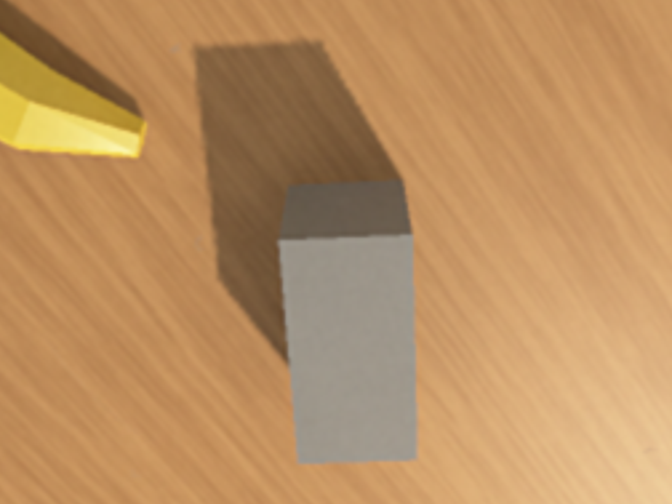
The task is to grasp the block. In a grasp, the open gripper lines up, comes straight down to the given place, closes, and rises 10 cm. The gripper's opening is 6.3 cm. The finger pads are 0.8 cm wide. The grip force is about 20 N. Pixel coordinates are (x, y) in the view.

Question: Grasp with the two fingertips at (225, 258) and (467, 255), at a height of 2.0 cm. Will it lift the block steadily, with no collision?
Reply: Yes.
